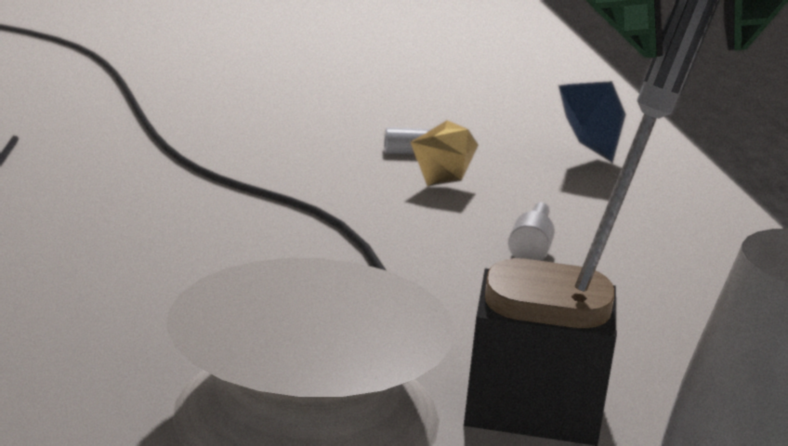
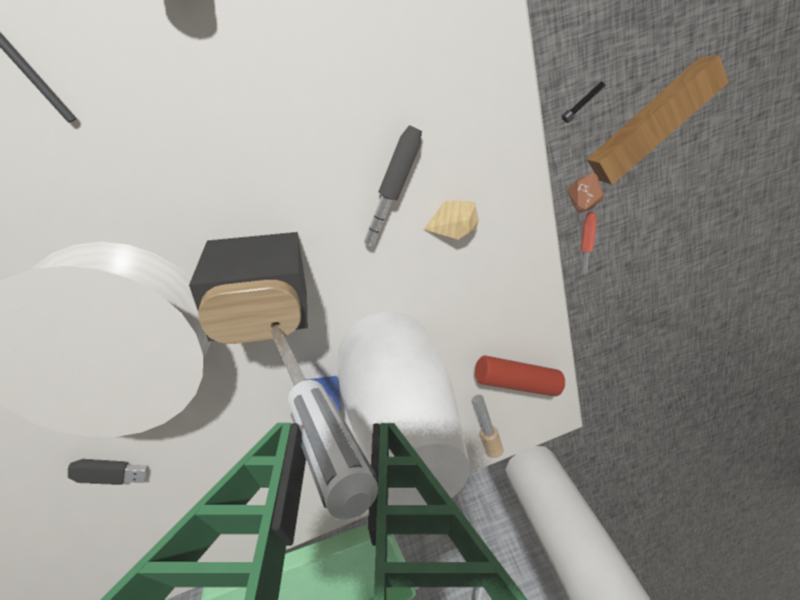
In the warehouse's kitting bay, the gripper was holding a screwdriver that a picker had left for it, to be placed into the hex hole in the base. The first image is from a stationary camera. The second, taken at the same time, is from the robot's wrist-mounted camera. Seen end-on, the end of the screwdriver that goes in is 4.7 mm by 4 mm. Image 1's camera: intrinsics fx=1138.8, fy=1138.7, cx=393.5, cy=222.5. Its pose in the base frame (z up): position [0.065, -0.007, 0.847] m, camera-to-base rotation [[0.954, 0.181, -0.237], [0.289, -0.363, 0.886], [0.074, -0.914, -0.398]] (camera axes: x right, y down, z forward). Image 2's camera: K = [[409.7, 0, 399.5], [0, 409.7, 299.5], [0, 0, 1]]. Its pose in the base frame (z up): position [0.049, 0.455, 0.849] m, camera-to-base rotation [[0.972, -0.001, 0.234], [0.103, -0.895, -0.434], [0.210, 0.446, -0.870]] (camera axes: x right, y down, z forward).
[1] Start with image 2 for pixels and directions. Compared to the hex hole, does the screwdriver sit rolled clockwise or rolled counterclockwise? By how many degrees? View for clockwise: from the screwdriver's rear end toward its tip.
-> Can't tell exactly from this view: probably between 20 degrees clockwise and 10 degrees counterclockwise. I'd look again from closer, or from another side.
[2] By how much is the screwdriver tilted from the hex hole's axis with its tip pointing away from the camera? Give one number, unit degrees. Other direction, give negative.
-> +18
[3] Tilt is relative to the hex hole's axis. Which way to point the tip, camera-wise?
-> Toward the camera.
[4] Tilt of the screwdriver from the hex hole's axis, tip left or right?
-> Left
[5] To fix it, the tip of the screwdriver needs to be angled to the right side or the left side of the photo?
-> It needs to be angled to the right side.
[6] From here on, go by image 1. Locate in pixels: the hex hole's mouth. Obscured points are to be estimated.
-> (579, 297)
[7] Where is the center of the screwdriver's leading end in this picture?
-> (580, 289)
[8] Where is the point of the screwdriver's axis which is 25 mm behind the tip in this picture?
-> (607, 223)
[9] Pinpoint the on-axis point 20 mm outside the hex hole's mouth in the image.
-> (587, 248)
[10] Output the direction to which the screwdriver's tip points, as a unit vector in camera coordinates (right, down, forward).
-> [-0.32, 0.91, 0.27]
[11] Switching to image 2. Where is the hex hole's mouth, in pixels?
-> (276, 326)
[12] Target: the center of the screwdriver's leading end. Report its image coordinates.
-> (275, 330)
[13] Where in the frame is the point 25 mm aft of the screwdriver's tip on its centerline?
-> (284, 349)
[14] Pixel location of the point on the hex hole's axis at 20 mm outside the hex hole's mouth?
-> (274, 353)
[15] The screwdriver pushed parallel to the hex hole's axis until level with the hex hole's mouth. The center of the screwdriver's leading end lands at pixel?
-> (275, 326)
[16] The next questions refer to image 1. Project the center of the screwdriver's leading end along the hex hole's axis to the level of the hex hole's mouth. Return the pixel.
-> (579, 297)
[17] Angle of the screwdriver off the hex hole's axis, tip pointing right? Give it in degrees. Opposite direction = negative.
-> -12
